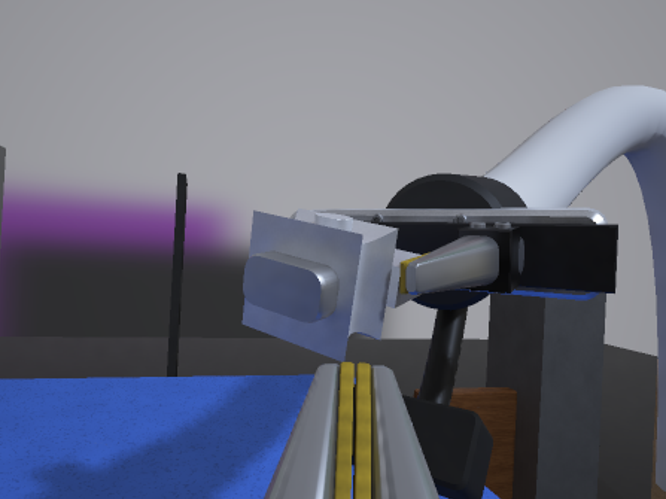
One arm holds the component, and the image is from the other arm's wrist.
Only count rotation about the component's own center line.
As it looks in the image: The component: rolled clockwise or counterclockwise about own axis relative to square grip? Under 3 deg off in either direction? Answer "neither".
Clockwise
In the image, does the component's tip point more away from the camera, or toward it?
Toward
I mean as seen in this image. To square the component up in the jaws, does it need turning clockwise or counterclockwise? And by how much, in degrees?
9.9 deg counterclockwise
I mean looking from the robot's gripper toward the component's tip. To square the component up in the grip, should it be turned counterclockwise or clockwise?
Clockwise
